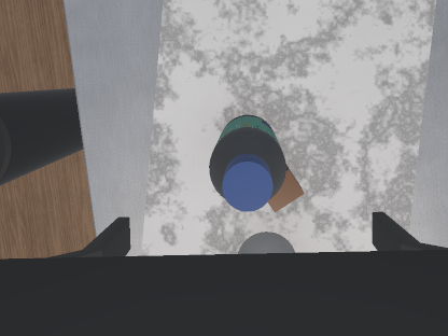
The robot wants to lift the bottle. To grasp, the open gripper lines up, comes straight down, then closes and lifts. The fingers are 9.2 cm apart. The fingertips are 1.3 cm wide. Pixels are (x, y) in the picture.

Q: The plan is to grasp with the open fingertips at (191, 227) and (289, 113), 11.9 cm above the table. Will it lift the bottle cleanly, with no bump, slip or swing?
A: Yes.
